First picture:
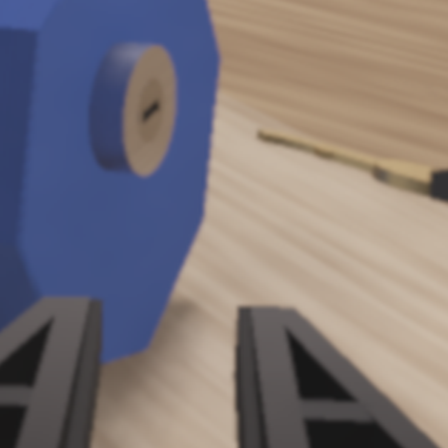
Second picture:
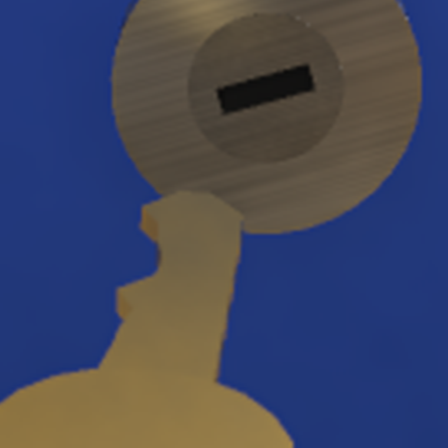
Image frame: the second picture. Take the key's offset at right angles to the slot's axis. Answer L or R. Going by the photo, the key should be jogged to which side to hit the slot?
R

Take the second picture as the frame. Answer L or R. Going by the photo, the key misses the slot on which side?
L

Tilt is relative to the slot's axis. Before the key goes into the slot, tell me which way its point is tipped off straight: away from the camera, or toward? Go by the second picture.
Toward

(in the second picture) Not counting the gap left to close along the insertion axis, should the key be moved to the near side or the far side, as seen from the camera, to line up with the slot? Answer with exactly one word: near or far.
near

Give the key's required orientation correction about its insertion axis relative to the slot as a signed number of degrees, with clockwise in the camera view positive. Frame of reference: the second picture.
-19°

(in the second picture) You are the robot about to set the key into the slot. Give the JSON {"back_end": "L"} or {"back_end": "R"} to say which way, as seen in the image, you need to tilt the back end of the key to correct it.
{"back_end": "R"}
